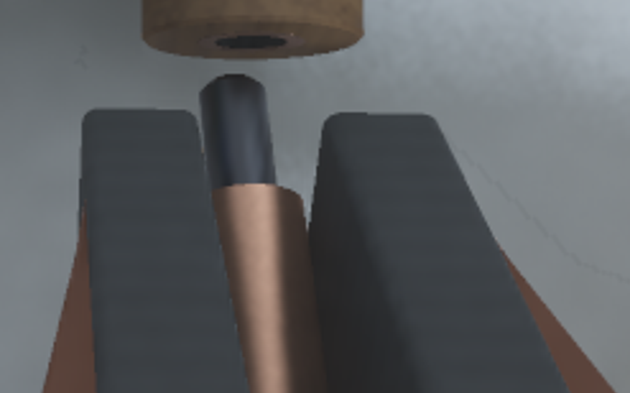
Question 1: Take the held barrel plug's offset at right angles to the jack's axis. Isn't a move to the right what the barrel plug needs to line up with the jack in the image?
Yes
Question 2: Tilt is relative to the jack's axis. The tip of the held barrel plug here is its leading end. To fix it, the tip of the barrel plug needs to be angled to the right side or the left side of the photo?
It needs to be angled to the right side.
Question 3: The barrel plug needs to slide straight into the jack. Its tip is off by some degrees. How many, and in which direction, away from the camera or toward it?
19 degrees, away from the camera.
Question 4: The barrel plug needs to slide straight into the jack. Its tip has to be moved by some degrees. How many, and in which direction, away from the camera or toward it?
19 degrees, toward the camera.
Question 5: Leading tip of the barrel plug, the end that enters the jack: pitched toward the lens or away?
Away
